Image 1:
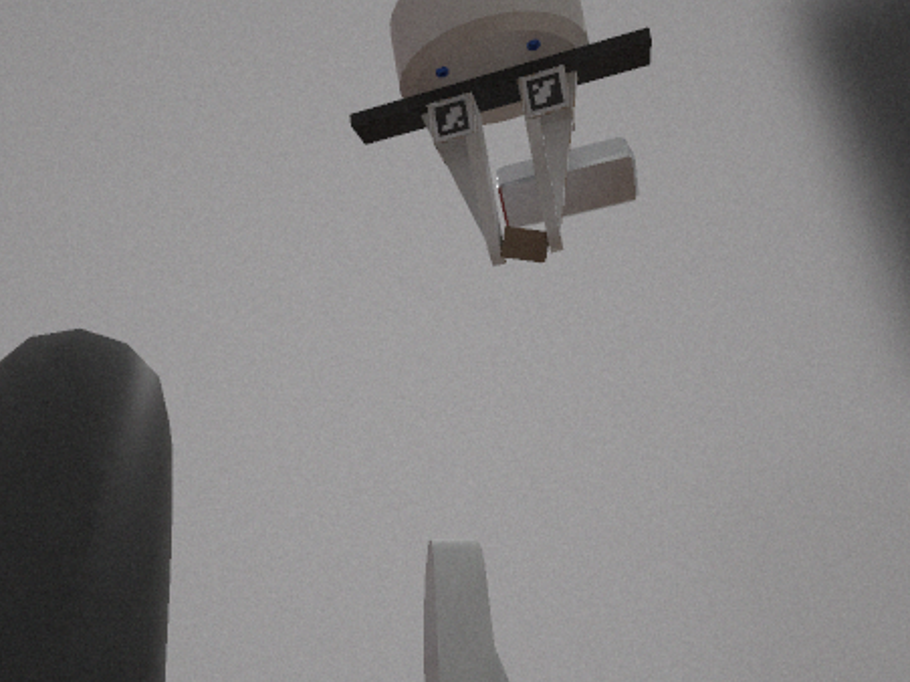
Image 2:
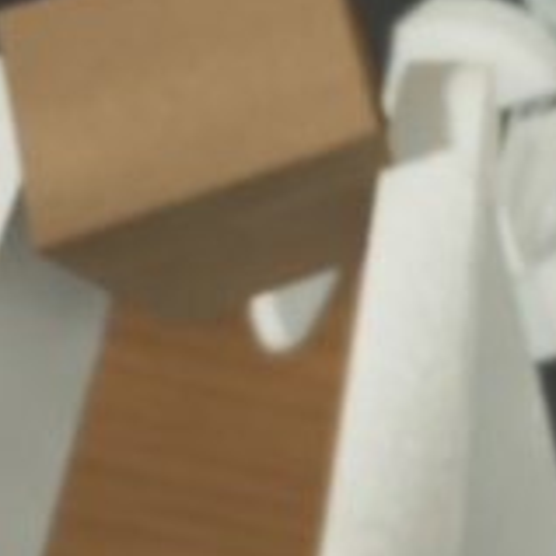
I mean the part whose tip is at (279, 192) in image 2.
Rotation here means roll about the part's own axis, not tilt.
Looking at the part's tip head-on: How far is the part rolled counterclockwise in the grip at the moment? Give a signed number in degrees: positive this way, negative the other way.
-21
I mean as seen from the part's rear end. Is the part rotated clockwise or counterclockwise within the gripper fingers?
counterclockwise
